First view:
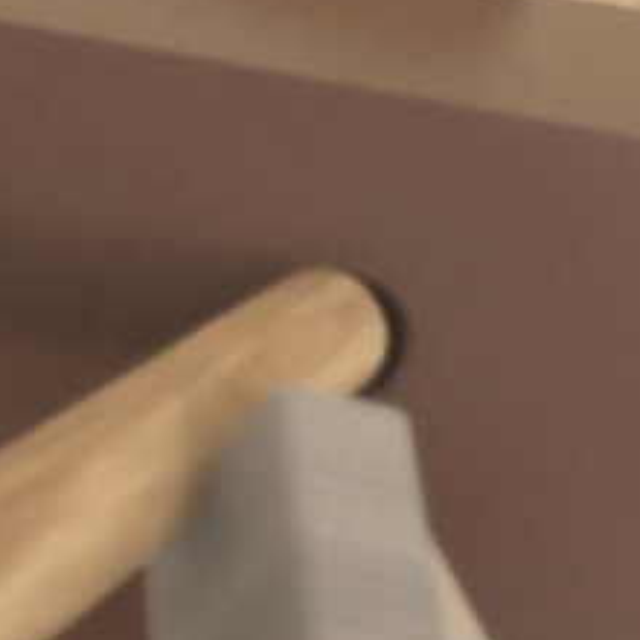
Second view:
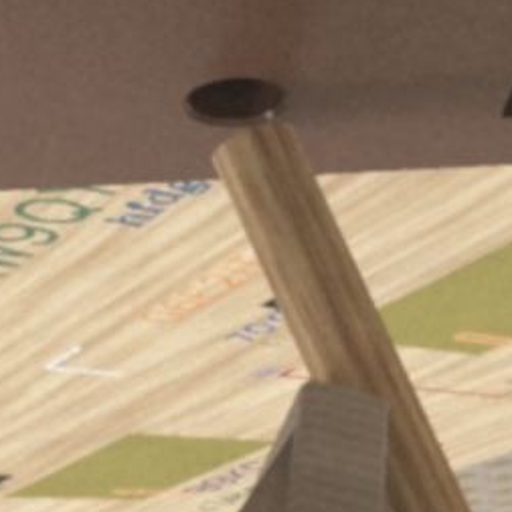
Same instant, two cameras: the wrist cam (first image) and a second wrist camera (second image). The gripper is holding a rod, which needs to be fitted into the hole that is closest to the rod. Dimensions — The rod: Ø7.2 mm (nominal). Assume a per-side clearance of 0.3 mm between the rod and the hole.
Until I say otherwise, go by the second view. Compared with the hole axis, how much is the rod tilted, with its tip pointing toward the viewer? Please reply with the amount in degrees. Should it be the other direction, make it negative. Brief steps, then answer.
If it were straight, the rod would be seen about 64° from end-on
It's seen about 70° from end-on
Its tail end leans 70 - 64 = 6° away from the viewer, so its tip points toward the viewer
Answer: 6
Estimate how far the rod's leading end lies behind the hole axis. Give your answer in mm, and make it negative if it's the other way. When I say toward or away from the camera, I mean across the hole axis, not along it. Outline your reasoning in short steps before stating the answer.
The second view: tip at x=252, y=143, hole at x=236, y=103
The first view: tip at x=323, y=332, hole at x=336, y=342
Let g be the gap along the axis, d the offset away from the second view's camera, and s the offset to the right in the second view
s ≈ 1.0 mm
In the second view it looks 3.4 mm out along the axis: 0.89 g + 0.46 d = 3.4
In the first view it looks -0.6 mm out along the axis: 0.34 g - 0.92 d - 0.18 s = -0.6
Solving: g = 3.0 mm, d = 1.6 mm
Answer: 1.6
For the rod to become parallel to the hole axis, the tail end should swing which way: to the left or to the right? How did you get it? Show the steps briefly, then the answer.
Tip at x=252, y=143
30 mm back along its center line: x=402, y=469
If it were straight, that would be at x=283, y=497
The difference has a component of 122.4 px to the right
At about 12.98 px/mm, that's 122.4 / 12.98 = 9.4 mm
Its tail end leans asin(9.4 / 30) = 18° that way, so its tip points to the left
Answer: left
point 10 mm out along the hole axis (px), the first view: x=340, y=406
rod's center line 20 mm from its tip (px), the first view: x=206, y=414
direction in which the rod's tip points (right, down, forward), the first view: [0.40, -0.07, 0.92]
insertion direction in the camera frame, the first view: [0.10, -0.20, 0.98]
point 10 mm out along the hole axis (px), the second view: x=245, y=213
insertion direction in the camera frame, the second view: [-0.14, -0.93, 0.35]
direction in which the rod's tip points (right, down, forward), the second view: [-0.43, -0.88, 0.20]
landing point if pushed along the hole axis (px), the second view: x=249, y=111
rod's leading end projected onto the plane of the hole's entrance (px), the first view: x=322, y=314
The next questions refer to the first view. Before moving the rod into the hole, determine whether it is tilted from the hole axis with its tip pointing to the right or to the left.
right
